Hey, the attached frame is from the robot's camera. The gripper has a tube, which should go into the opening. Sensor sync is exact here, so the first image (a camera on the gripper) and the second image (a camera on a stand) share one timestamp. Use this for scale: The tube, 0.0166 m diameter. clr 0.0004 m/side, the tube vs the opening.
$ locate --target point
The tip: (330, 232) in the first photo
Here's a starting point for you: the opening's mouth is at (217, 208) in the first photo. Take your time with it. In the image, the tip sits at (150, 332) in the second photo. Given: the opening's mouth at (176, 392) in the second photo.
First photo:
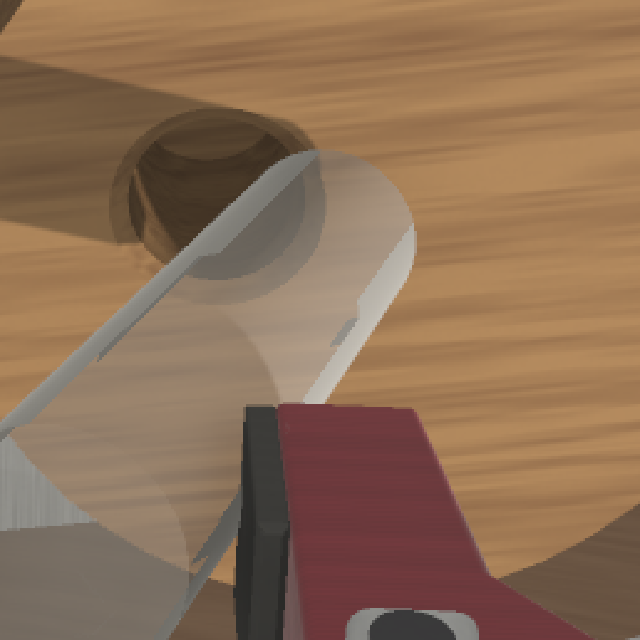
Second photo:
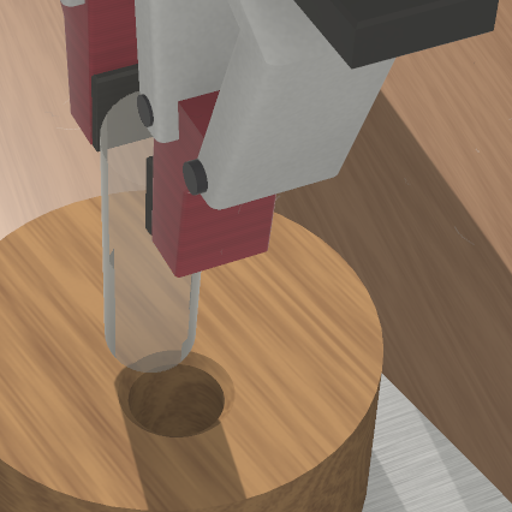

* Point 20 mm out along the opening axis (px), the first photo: (225, 302)
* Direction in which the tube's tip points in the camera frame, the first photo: [0.37, -0.16, 0.91]
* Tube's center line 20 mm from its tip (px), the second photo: (151, 286)
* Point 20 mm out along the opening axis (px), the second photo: (177, 315)
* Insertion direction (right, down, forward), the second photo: [0.00, 0.73, 0.69]
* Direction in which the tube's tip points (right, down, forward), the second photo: [-0.01, 0.44, 0.90]
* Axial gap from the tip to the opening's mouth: 6.0 mm
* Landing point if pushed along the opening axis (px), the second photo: (150, 355)
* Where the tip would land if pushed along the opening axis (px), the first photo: (324, 206)
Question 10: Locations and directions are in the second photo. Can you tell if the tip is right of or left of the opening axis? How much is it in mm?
4.9 mm left
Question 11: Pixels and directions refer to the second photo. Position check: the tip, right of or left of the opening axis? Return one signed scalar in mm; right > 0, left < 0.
-4.9
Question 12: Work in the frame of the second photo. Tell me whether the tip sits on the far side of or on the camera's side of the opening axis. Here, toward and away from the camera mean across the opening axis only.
Far side
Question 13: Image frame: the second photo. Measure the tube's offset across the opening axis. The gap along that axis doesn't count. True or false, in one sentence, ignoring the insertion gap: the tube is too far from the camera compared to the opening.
True, it is too far from the camera.
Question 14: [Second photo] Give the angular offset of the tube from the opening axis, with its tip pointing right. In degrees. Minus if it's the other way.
-1
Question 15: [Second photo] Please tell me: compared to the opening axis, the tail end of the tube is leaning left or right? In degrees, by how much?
1° right
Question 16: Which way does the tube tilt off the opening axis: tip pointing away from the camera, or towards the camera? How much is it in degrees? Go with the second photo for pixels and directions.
20° away
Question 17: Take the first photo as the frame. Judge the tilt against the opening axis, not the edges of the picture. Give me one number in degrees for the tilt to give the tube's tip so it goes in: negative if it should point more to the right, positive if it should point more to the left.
+17°
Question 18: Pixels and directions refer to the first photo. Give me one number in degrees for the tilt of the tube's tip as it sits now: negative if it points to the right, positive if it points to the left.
-17°
